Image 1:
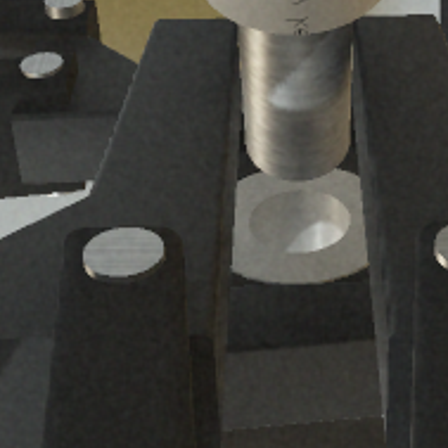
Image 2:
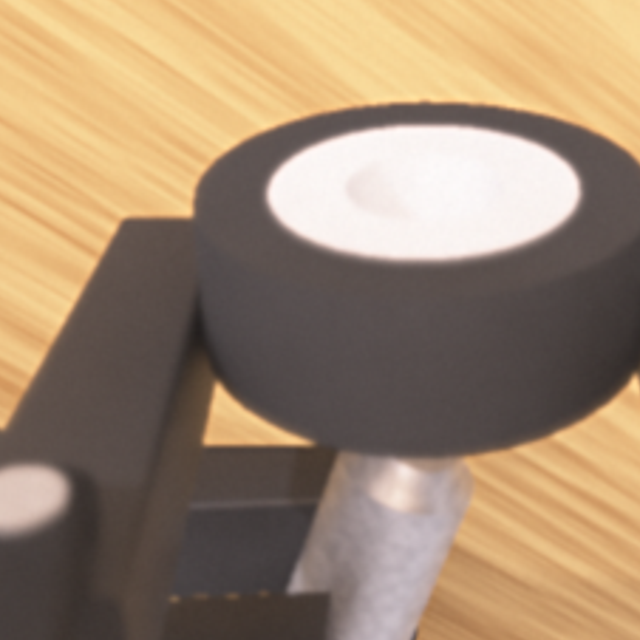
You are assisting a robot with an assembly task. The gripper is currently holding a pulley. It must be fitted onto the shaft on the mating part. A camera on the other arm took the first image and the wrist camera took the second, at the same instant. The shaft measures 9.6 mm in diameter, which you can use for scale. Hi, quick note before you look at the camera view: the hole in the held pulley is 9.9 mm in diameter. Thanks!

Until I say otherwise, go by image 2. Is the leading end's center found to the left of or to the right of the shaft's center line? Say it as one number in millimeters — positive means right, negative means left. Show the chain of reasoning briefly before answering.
Leading end at (426, 338), shaft at (417, 445)
Gap along the axis ≈ 8.3 mm
Pushed straight on, it lands at (388, 437)
Its miss has a component of 30.5 px left
Scale that way ≈ 14.72 px/mm
Offset = 30.5 / 14.72 = 2.1 mm
Final answer: -2.1

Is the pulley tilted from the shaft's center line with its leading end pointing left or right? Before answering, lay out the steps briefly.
Leading end at (426, 338)
10 mm back along its center line: (424, 200)
If it were straight, that would be at (476, 209)
The difference has a component of 52.0 px left
At about 16.03 px/mm, that's 52.0 / 16.03 = 3.2 mm
Its rear end leans asin(3.2 / 10) = 19° that way, so its leading end points right
Final answer: Right

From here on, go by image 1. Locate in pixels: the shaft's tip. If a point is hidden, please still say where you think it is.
(297, 151)

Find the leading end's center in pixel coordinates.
(299, 220)

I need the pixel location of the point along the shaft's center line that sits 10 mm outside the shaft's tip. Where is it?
(298, 211)

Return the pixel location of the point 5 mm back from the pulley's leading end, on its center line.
(301, 260)

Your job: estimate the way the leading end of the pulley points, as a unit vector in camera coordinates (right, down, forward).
[-0.05, -0.87, -0.48]

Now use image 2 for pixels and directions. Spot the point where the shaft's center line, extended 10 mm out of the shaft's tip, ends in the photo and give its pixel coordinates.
(465, 326)

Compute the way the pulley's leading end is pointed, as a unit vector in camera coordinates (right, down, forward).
[0.01, 0.89, 0.45]

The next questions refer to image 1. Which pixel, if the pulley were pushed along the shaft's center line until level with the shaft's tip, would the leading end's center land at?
(298, 170)

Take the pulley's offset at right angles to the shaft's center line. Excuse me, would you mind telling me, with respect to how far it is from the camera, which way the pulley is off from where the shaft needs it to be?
Too near the camera
